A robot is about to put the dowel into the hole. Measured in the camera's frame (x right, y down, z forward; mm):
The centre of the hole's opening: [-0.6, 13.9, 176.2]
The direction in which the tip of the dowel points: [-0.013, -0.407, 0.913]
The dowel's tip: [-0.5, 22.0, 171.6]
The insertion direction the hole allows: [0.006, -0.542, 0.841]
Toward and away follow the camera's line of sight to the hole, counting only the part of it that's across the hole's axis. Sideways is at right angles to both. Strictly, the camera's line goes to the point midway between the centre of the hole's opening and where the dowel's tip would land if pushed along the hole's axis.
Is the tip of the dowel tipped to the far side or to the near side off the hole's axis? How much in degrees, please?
9° to the far side

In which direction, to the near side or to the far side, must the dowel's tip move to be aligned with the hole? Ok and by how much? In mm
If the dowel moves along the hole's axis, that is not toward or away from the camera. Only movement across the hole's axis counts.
4.2 mm to the near side

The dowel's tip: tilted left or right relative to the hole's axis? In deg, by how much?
1° left
